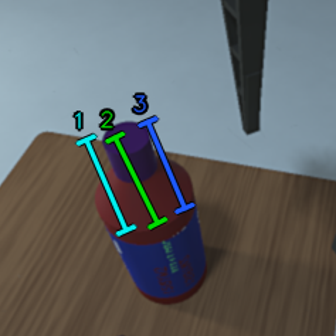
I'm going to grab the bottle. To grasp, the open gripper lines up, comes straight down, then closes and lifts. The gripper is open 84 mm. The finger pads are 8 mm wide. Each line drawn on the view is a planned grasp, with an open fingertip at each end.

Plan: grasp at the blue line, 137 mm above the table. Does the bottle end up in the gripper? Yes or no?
No
